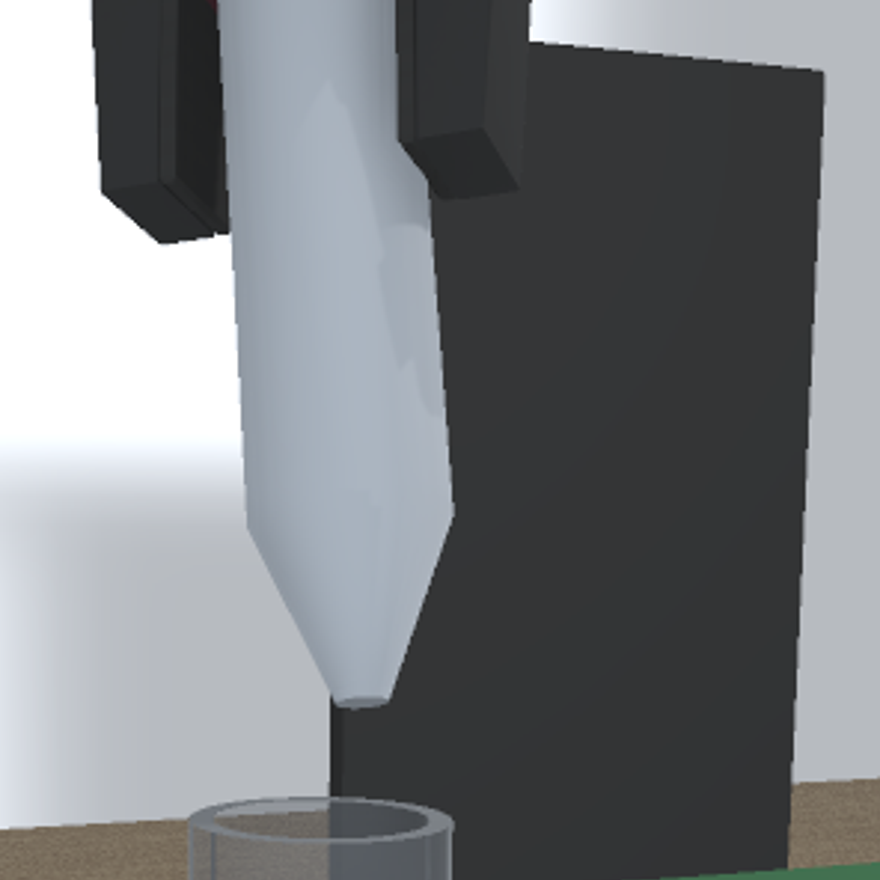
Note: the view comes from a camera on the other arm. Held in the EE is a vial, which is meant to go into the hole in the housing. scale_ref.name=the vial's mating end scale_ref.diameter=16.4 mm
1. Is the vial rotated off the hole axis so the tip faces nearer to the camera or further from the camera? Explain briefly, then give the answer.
If it were straight, the vial would be seen about 84° from end-on
It's seen about 102° from end-on
Its back end leans 102 - 84 = 18° further from the camera, so its tip points nearer to the camera
Answer: nearer

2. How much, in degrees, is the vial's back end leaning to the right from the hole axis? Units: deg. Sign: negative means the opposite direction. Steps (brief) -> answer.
Tip at [362, 702]
50 mm back along its center line: [322, 114]
If it were straight, that would be at [371, 30]
The difference has a component of 47.8 px to the left
At about 12.76 px/mm, that's 47.8 / 12.76 = 3.7 mm
Its back end leans asin(3.7 / 50) = 4° that way, so its tip points to the right
Answer: -4

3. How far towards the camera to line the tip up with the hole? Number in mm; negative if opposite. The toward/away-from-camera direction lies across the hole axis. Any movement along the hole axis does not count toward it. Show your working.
Tip at [362, 702], hole at [320, 818]
Gap along the axis ≈ 9.0 mm
Pushed straight in, it lands at [360, 817]
Its miss has a component of 2.1 px further from the camera
Scale that way ≈ 2.24 px/mm
Offset = 2.1 / 2.24 = 0.9 mm
Answer: +0.9

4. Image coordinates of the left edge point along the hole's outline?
[211, 817]

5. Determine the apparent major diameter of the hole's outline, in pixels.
218 px

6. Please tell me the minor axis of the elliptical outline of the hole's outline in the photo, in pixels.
38 px

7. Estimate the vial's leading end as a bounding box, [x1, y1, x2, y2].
[336, 696, 388, 708]

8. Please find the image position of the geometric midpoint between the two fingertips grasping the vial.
[309, 191]

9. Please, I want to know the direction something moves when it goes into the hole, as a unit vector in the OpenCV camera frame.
[-0.01, 0.99, 0.14]

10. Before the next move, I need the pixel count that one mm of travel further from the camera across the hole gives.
2.3

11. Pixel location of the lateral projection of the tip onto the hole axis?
[321, 703]
